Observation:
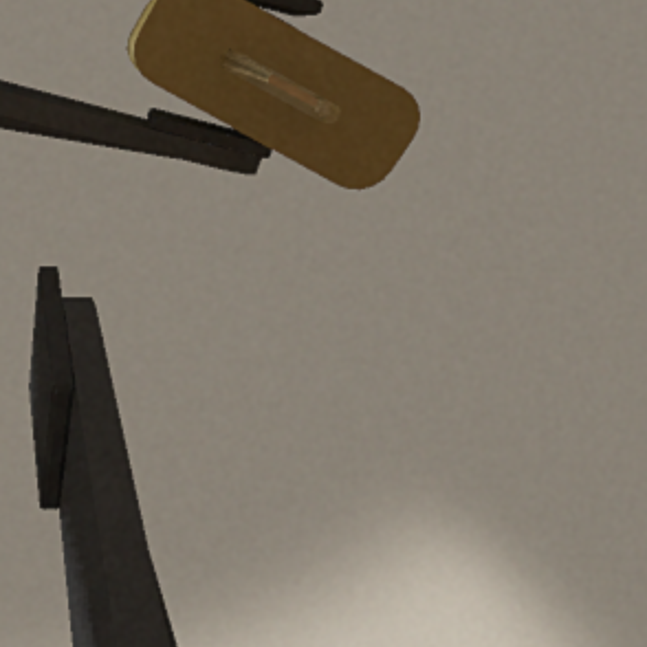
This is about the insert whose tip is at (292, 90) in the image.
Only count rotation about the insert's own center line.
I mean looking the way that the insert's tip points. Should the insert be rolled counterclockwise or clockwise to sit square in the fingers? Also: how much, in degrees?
clockwise, 14°

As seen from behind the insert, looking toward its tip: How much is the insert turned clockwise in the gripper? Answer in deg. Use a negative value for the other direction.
-14

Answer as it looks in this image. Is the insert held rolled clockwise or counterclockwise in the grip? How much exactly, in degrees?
clockwise, 14°
